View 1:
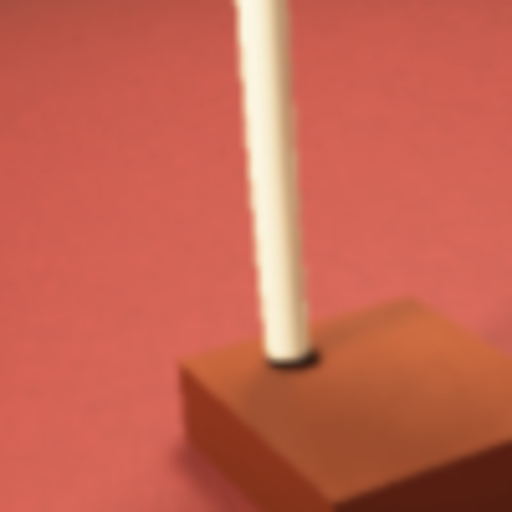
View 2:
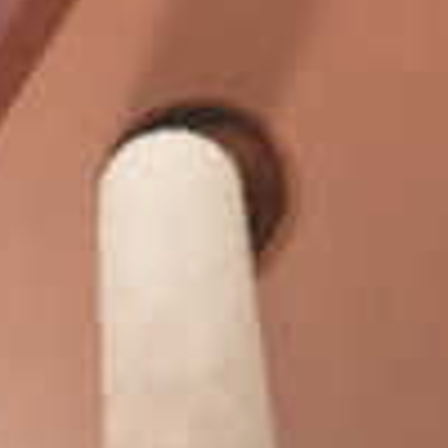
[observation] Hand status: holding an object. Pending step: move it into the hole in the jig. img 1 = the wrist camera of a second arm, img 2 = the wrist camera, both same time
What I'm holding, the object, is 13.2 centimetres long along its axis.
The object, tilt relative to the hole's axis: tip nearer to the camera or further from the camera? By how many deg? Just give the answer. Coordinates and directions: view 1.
5° further
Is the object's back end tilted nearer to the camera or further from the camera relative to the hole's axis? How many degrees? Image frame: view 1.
5° nearer
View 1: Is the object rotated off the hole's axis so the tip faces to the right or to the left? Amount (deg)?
3° right
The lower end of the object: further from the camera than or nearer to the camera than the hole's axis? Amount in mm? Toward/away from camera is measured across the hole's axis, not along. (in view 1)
2 mm further
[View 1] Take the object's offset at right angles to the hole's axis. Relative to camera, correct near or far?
Near
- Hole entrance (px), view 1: (294, 357)
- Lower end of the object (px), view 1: (288, 348)
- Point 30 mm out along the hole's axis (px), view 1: (291, 245)
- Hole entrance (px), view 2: (199, 198)
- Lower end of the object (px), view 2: (170, 198)
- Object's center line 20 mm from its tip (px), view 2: (181, 335)
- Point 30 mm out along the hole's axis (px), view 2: (219, 369)
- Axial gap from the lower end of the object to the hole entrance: 2 mm
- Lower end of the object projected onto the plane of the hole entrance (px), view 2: (169, 189)
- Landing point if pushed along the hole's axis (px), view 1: (288, 354)
